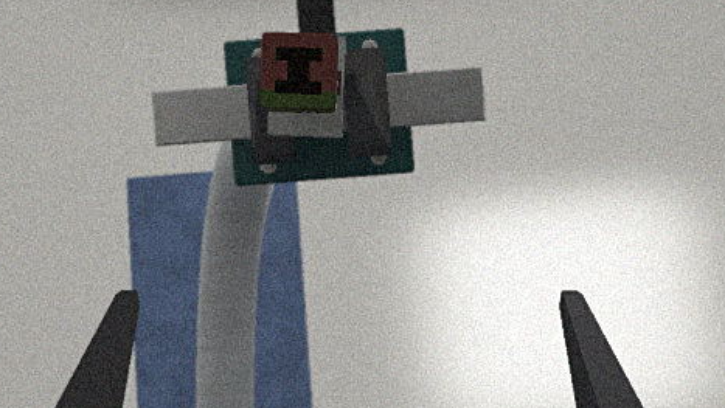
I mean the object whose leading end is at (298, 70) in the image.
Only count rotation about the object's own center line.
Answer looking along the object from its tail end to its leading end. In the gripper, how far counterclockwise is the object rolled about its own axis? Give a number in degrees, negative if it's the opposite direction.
6.4

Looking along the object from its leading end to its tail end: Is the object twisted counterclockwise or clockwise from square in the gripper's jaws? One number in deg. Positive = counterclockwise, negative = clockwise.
-6.4

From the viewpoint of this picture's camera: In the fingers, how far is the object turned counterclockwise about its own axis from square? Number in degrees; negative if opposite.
-6.4

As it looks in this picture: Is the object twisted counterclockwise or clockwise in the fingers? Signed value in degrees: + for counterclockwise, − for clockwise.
-6.4
